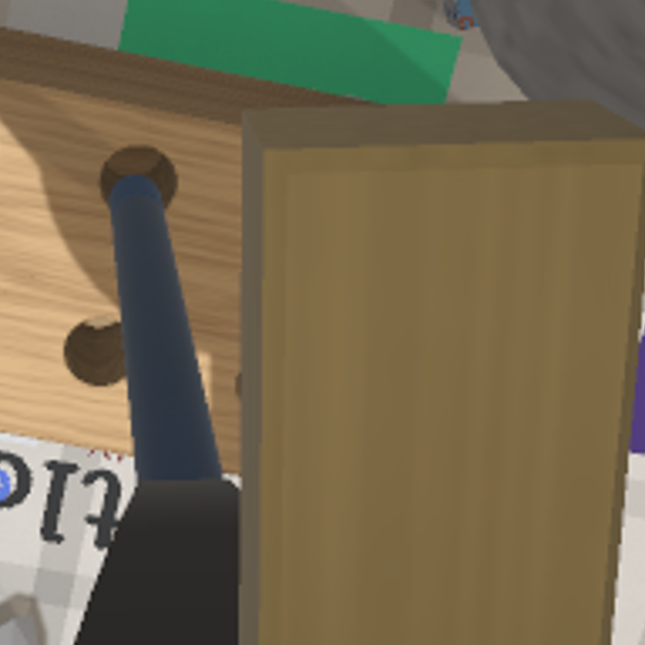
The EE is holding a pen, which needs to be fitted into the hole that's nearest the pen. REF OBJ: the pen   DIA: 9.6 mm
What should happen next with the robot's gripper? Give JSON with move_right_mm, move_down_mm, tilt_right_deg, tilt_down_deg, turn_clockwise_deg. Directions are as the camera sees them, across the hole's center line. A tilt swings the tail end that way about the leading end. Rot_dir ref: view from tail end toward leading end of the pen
{"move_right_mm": 0.8, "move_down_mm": -1.5, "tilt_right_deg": 0, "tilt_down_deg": 0, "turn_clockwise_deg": 0}
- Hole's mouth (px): (138, 183)
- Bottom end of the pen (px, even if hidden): (134, 198)
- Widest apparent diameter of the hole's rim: 76 px
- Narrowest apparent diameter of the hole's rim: 74 px
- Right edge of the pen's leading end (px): (155, 198)
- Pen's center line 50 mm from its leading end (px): (148, 282)
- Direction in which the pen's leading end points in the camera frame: [-0.01, -0.32, 0.95]
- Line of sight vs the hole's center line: 14°
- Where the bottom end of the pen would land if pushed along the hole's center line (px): (133, 190)
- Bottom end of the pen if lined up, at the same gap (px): (139, 191)
